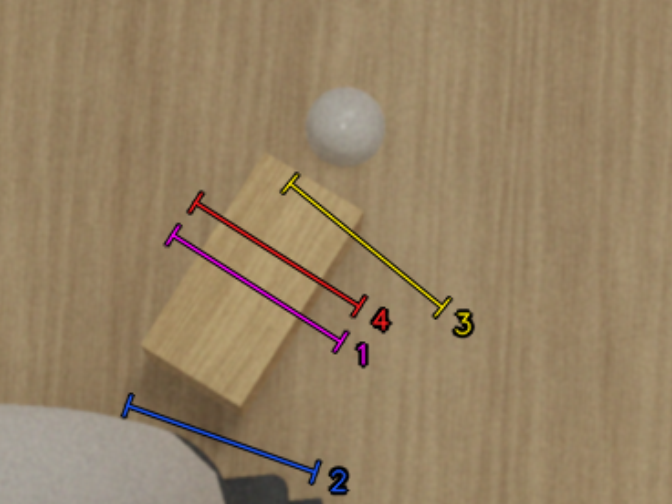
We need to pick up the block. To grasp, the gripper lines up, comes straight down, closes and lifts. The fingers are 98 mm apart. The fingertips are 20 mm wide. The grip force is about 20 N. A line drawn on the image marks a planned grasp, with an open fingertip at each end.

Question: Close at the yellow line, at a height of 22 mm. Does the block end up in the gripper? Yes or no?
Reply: No
